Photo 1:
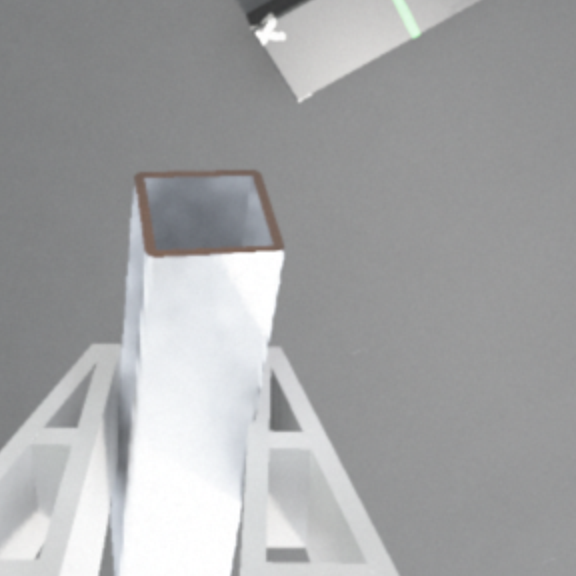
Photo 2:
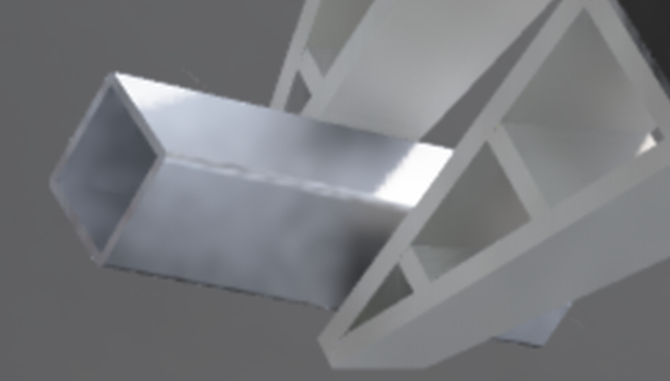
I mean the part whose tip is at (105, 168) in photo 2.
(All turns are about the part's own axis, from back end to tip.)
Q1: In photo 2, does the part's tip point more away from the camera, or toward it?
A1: Toward
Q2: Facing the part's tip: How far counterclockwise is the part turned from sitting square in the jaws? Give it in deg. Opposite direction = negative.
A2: 13
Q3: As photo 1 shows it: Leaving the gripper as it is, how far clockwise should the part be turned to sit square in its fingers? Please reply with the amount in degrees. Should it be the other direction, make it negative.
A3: 13
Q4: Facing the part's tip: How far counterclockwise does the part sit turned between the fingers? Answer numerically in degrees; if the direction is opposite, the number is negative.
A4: 13
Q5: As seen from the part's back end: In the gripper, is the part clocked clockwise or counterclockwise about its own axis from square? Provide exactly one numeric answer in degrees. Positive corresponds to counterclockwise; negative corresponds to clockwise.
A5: -13
